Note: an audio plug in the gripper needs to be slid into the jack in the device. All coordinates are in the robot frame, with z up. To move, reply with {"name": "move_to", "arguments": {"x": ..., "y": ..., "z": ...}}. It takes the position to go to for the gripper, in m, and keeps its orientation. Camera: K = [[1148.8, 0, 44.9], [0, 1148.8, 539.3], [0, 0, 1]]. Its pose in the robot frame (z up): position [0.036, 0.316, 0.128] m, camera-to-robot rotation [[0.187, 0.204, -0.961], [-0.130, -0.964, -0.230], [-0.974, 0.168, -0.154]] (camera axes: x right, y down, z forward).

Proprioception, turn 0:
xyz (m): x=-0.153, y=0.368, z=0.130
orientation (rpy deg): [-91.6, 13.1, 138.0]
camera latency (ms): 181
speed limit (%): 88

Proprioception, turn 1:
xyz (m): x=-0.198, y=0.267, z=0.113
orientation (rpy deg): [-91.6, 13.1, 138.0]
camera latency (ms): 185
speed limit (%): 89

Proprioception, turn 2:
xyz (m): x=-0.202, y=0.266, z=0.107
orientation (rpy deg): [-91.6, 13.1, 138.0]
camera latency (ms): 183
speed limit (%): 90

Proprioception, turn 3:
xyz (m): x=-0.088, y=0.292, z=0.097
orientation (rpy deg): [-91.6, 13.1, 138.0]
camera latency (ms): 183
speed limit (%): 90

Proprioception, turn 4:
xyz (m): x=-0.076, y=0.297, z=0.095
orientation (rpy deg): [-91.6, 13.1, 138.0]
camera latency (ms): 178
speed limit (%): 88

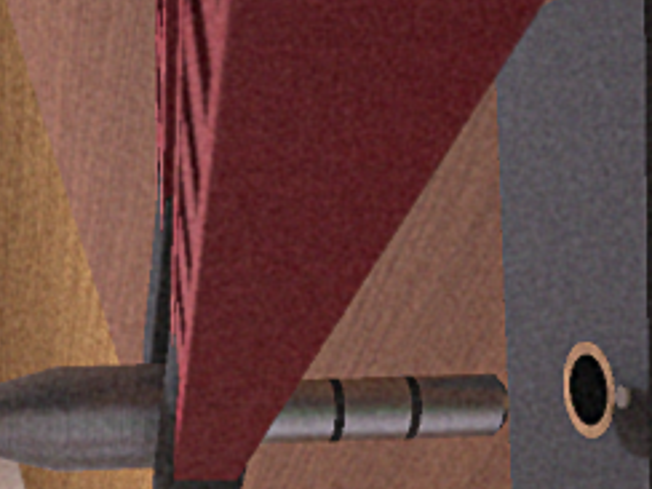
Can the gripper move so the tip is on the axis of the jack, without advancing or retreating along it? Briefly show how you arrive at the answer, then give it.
Now at x=-0.076, y=0.297, z=0.095
Move by x=0.003, y=0.001, z=0.000
x: -0.076 + 0.003 = -0.073
y: 0.297 + 0.001 = 0.298
z: 0.095 + 0.000 = 0.095
Answer: {"name": "move_to", "arguments": {"x": -0.073, "y": 0.298, "z": 0.095}}

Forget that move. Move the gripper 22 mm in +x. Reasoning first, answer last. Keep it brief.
Now at x=-0.076, y=0.297, z=0.095
Move by x=0.022, y=0.000, z=0.000
x: -0.076 + 0.022 = -0.054
y: 0.297 + 0.000 = 0.297
z: 0.095 + 0.000 = 0.095
Answer: {"name": "move_to", "arguments": {"x": -0.054, "y": 0.297, "z": 0.095}}

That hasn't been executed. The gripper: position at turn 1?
x=-0.198, y=0.267, z=0.113

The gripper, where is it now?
x=-0.076, y=0.297, z=0.095

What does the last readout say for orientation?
[-91.6, 13.1, 138.0]
